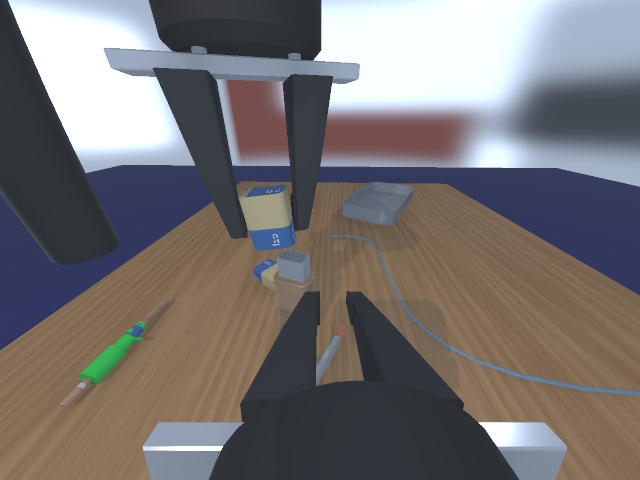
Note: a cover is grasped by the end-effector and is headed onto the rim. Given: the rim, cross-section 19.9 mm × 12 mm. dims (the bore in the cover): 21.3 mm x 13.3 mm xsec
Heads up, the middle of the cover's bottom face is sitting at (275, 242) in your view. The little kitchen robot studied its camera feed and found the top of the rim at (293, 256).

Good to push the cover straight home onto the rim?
Not yet. Swing the cover's top 6.5° right, pivoting on its lower end. Twist it 22.3° clockwise, as seen from its top. Shift the cover 0.010 m right. Then slide it straight on.
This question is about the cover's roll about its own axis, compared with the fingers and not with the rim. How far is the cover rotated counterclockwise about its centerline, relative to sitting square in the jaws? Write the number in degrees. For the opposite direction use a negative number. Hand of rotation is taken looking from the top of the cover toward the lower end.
-16.2
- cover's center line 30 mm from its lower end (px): (264, 196)
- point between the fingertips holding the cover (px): (271, 231)
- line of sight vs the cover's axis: 61.5°
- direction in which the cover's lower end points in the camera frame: [0.12, 0.86, 0.50]
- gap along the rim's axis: 0.012 m
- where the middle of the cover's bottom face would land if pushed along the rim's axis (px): (277, 257)
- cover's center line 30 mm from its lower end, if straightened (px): (270, 196)
